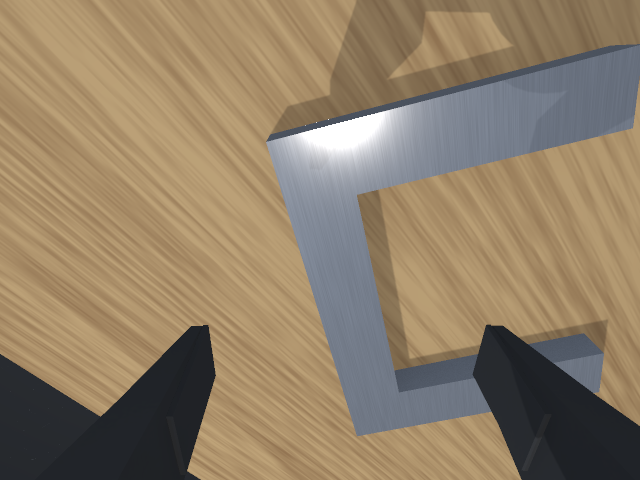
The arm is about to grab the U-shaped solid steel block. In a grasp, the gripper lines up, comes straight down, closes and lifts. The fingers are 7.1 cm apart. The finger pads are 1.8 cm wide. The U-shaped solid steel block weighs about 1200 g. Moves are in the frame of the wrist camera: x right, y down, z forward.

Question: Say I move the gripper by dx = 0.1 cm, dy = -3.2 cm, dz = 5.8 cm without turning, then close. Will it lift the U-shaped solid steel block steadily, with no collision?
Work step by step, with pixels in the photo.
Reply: Open fingertips: (255, 232) and (423, 233)
Their height above the table: 0.7 cm
Way in: clear.
The fingers overlap it by 0.7 cm from their tips.
Width at the pads: 3.2 cm
Once gripped, the pads press on it about 15° from head-on.
Weight: about 1200 g
Center of mass: (424, 288), 5.2 cm horizontally from the middle of where it's gripped
That's more twist than the pads can resist.
Answer: No

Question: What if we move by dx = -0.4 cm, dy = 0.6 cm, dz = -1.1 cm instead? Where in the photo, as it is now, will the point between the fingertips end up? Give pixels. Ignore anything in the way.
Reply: (333, 387)

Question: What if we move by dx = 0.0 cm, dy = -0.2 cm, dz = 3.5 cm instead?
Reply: (339, 317)

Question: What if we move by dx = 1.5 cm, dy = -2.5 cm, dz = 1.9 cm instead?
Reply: (390, 252)

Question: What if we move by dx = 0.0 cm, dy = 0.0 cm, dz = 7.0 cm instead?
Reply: (335, 304)

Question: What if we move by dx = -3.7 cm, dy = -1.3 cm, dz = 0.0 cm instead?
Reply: (207, 299)

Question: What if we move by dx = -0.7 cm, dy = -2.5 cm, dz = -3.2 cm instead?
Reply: (318, 262)

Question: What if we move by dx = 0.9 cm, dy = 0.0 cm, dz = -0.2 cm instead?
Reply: (381, 352)
